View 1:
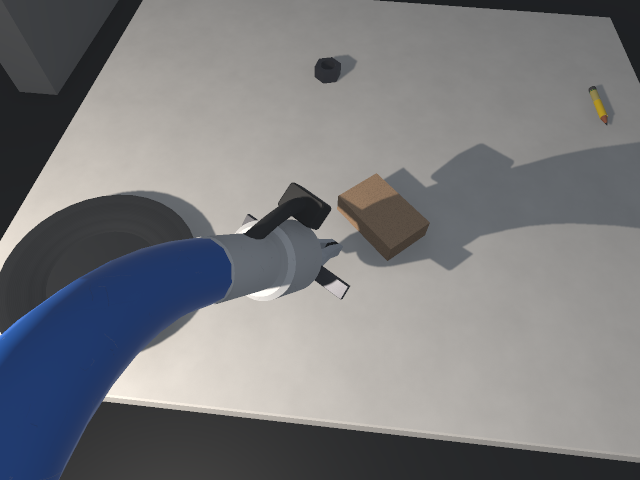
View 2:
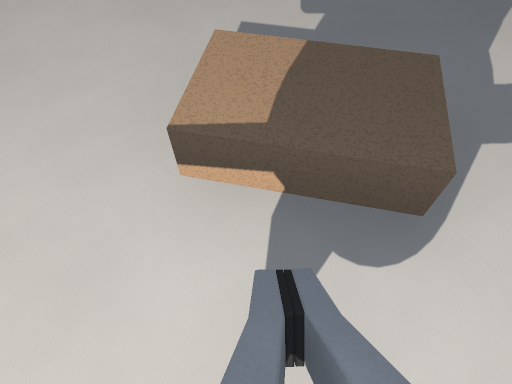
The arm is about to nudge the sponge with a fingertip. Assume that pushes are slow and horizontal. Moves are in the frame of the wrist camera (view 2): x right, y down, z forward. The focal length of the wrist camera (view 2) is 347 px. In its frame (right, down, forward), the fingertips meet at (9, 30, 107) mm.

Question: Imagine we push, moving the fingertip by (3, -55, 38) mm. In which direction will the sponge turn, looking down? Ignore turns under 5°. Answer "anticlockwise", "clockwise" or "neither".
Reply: clockwise

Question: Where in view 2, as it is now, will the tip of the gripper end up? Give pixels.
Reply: (283, 132)

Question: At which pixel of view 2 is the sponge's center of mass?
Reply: (310, 115)
